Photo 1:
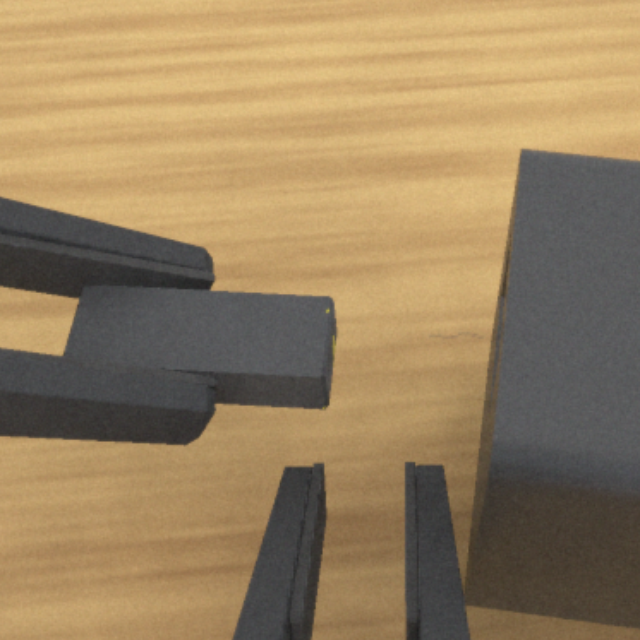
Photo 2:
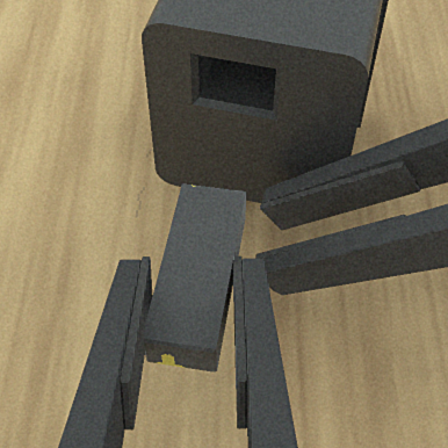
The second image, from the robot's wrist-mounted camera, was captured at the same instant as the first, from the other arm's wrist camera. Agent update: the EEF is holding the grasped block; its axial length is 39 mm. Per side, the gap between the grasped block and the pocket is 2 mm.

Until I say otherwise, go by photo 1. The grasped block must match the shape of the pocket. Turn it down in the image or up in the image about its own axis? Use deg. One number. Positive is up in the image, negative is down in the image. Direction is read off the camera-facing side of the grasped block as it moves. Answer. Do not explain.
-1
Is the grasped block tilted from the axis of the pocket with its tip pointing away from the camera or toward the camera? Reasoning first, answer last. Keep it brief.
Tip at [331, 353]
30 mm back along its center line: [136, 343]
If it were straight, that would be at [140, 330]
The difference has a component of 3.0 px toward the camera
At about 2.28 px/mm, that's 3.0 / 2.28 = 1.3 mm
Its back end leans asin(1.3 / 30) = 2° that way, so its tip points away from the camera
Answer: Away
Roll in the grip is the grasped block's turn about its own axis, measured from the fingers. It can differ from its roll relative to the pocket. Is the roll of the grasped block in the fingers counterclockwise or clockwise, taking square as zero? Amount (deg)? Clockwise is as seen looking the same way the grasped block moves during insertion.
Counterclockwise, 1°
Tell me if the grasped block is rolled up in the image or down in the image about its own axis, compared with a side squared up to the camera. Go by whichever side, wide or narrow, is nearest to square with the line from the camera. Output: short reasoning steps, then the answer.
Across its tip, its midline runs from [327, 391] to [335, 317]
Square to the camera, that would run from [329, 396] to [333, 310]
So it's rolled about 32° up in the image
Answer: Up
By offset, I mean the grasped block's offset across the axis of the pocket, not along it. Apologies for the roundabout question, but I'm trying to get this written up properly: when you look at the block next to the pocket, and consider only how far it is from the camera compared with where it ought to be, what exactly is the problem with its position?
It's too far from the camera
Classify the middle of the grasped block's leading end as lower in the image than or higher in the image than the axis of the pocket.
Lower
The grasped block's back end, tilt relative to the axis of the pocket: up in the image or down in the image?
Down
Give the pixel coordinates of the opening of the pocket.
[499, 324]
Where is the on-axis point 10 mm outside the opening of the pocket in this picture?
[429, 316]
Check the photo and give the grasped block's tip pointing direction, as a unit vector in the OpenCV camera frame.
[1.00, 0.05, -0.02]
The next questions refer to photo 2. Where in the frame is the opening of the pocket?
[234, 87]
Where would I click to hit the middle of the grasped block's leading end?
[214, 199]
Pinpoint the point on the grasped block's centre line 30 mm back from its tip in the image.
[188, 317]
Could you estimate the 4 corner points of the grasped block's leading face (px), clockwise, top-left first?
[184, 183], [243, 191], [243, 214], [186, 207]
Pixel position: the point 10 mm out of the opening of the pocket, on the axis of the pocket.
[224, 118]
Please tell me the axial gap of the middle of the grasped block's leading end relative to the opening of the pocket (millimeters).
24.6 mm
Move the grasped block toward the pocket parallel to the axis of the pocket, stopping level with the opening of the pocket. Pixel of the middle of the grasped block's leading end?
[240, 121]
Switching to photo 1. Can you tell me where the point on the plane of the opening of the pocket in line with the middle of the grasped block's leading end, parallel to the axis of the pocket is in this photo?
[492, 372]
